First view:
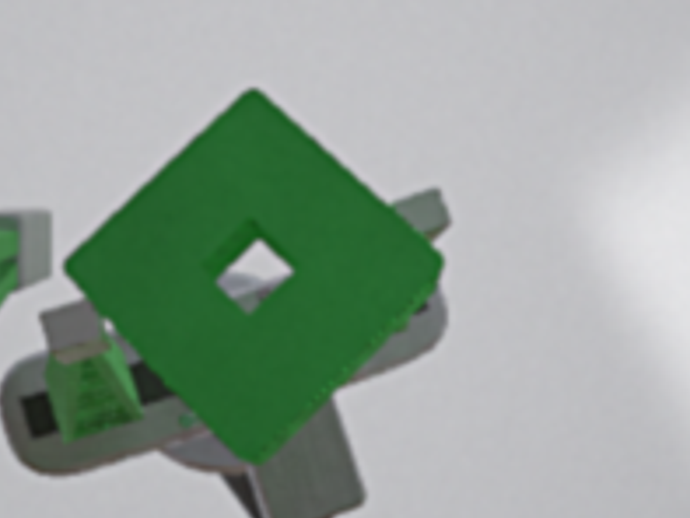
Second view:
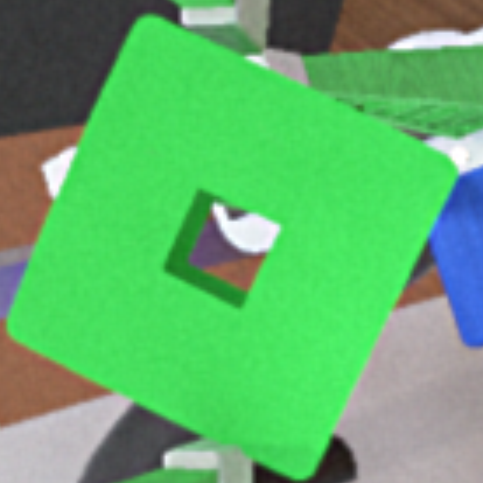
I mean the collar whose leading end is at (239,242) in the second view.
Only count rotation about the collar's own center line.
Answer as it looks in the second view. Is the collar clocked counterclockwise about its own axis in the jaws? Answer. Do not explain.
No
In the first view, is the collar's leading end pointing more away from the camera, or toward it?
Toward
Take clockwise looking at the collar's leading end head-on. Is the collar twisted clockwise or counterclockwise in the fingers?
Counterclockwise
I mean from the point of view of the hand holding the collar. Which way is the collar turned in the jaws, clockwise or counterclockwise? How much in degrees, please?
Clockwise, 25°
